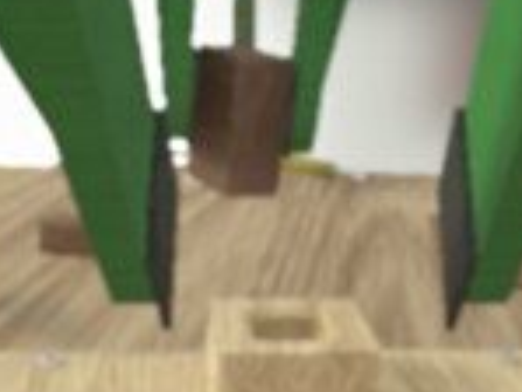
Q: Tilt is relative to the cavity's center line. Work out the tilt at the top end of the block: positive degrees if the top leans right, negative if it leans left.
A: +5°

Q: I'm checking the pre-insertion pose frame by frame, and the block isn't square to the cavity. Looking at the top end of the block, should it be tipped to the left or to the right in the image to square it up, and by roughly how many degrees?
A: To the left, about 5°

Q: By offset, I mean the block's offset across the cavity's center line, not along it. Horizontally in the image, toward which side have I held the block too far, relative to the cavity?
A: The left.

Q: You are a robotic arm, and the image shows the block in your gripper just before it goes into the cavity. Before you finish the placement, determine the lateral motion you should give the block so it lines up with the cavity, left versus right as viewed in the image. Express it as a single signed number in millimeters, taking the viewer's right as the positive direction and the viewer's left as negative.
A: +12.8 mm

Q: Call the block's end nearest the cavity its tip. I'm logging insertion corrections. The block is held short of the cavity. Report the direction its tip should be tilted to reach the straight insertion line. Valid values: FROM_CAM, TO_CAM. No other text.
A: TO_CAM

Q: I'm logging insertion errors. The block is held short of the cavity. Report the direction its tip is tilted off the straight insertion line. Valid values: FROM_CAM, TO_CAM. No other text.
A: FROM_CAM

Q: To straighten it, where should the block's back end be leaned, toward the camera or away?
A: It should be leaned away from the camera.
